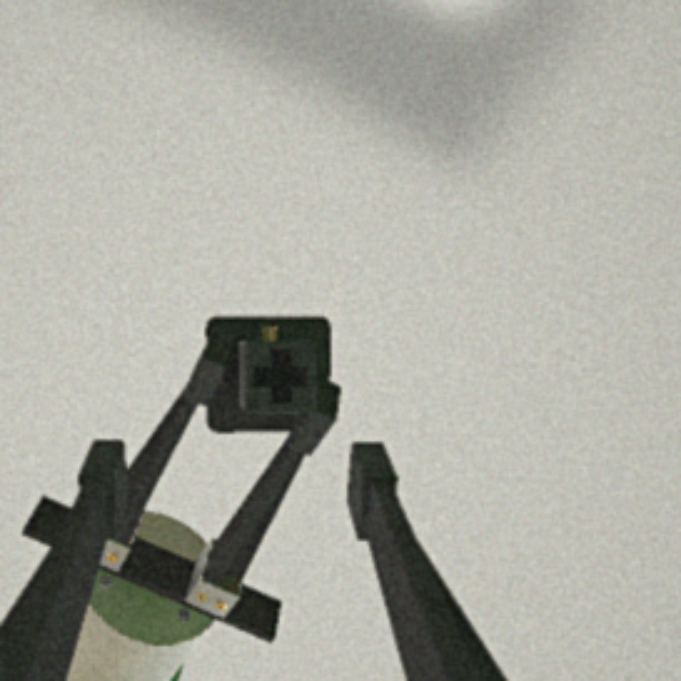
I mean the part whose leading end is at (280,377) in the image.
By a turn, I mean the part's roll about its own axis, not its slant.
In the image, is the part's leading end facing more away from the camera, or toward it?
Toward
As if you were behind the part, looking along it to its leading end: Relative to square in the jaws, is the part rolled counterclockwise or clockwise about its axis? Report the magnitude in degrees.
26° clockwise
